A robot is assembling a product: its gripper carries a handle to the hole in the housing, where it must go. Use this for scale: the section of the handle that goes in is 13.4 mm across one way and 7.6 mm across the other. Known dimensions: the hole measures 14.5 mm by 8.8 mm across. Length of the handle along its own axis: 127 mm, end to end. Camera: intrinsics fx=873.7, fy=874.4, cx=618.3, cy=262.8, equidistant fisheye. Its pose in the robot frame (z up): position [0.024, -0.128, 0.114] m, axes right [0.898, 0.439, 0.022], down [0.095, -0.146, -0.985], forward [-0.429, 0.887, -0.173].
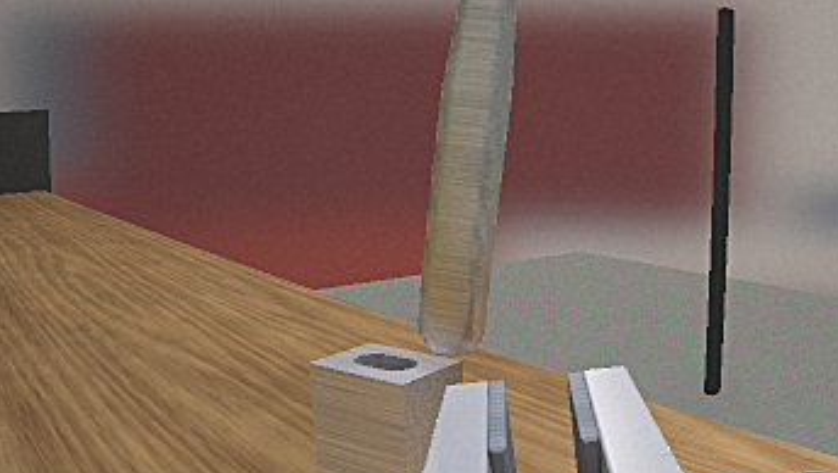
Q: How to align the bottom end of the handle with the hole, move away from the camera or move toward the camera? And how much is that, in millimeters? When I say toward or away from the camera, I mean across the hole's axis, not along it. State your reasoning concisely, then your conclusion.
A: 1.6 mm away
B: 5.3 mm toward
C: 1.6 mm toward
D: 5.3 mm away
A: Lower end at (449, 351), hole at (385, 361)
Gap along the axis ≈ 3.3 mm
Pushed straight in, it lands at (449, 367)
Its miss has a component of 7.6 px toward the camera
Scale that way ≈ 1.44 px/mm
Offset = 7.6 / 1.44 = 5.3 mm
=> D
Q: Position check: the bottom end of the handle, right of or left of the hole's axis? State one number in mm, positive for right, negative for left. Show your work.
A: Lower end at (449, 351), hole at (385, 361)
Gap along the axis ≈ 3.3 mm
Pushed straight in, it lands at (449, 367)
Its miss has a component of 64.1 px right
Scale that way ≈ 5.02 px/mm
Offset = 64.1 / 5.02 = 12.8 mm
=> 12.8
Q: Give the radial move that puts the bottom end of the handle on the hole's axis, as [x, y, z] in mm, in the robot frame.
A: [-13.2, -4.0, 0.0]
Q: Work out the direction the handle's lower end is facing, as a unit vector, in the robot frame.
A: [-0.09, -0.07, -0.99]
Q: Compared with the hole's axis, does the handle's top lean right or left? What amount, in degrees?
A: right, 6°
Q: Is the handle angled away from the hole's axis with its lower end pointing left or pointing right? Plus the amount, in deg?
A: left, 6°
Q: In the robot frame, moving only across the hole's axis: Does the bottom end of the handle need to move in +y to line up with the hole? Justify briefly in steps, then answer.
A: Move right ≈ -12.8 mm, along [0.77, 0.64, 0.00]
Move away from the camera ≈ 5.3 mm, along [-0.64, 0.77, 0.00]
y: -12.8 × 0.64 + 5.3 × 0.77 = -4.1 mm
=> no
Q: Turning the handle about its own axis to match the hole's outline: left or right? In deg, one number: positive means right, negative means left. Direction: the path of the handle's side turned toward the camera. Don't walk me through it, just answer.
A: -18
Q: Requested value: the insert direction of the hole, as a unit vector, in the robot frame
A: [0.00, 0.00, -1.00]
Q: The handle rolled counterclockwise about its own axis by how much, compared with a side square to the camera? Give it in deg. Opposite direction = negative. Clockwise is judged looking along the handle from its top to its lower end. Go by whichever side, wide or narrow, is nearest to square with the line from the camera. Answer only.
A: -17
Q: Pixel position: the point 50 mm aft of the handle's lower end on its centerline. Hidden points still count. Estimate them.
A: (476, 92)
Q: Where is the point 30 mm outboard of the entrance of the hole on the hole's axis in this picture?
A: (380, 212)
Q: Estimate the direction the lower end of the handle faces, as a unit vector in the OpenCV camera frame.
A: [-0.13, 0.98, 0.15]
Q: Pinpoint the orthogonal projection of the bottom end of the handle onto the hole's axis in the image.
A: (384, 346)
